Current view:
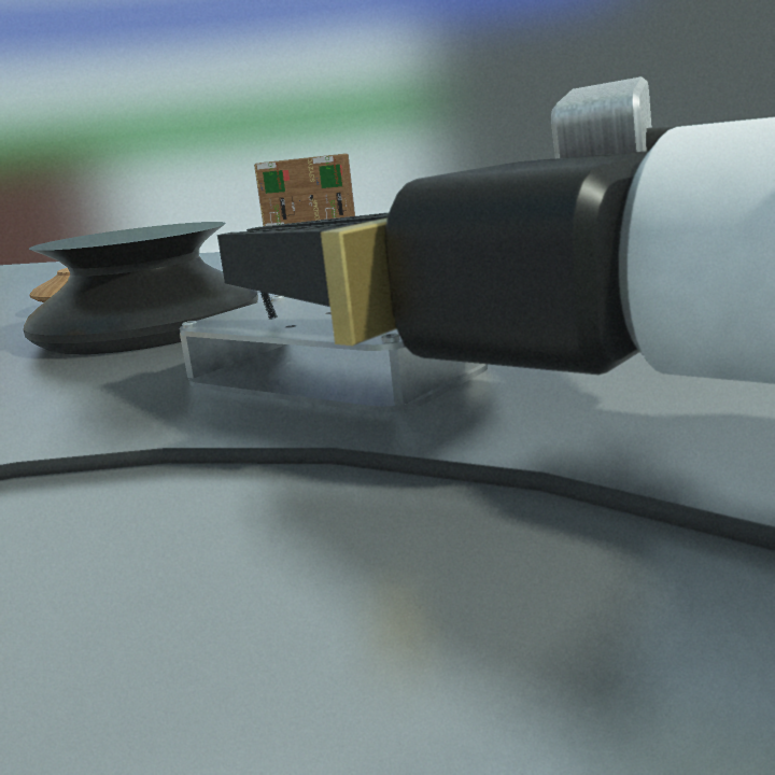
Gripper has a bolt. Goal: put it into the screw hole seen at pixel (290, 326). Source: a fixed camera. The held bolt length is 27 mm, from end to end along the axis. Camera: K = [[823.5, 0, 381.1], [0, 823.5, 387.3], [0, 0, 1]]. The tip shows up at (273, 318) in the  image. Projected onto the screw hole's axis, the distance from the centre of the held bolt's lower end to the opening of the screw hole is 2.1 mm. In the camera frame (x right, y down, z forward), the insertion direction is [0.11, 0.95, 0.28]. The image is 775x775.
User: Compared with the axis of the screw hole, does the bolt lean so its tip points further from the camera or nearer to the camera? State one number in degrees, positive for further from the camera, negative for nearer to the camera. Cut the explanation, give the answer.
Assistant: -3
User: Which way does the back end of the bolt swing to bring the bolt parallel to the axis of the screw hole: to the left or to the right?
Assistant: right
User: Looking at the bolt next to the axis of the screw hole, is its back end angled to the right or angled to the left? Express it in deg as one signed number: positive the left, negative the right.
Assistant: 11
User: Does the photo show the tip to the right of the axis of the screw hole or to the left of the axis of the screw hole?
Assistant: left
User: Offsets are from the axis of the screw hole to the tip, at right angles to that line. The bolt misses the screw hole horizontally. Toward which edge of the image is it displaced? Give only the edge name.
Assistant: left
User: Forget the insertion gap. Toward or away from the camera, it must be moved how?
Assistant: Toward the camera
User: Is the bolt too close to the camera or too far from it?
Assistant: Too far
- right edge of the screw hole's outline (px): (296, 325)
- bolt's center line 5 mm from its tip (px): (267, 303)
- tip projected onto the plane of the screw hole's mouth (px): (274, 325)
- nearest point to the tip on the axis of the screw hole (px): (289, 319)
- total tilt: 12°
